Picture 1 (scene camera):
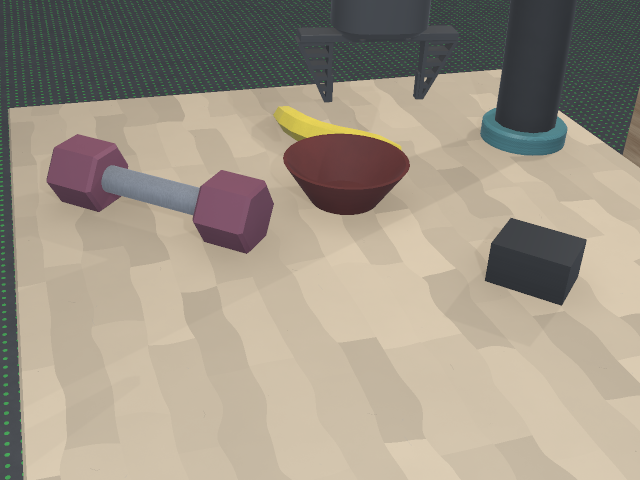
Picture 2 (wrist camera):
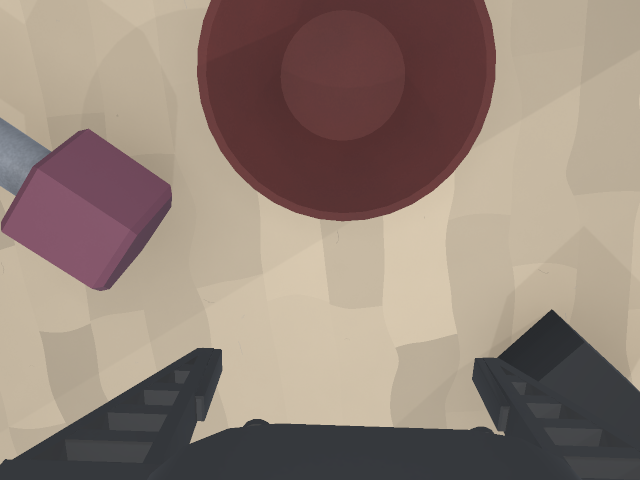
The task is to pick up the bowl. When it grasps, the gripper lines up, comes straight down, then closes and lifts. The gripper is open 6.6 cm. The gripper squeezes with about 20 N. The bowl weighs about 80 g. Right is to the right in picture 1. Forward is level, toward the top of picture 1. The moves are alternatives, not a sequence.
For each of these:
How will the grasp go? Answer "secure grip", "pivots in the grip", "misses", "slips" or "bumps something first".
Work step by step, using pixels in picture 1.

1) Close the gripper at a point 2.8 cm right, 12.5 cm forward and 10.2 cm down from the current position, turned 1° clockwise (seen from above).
Open fingertips: (354, 152) and (420, 150)
Their height above the table: 2.4 cm
Way in: a finger hits the bowl at (354, 137).
Answer: bumps something first

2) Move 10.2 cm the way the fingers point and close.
Open fingertips: (325, 215) and (402, 211)
Their height above the table: 2.5 cm
Way in: clear.
Between the pads: nothing. They close 1.2 cm to the side of it.
Answer: misses
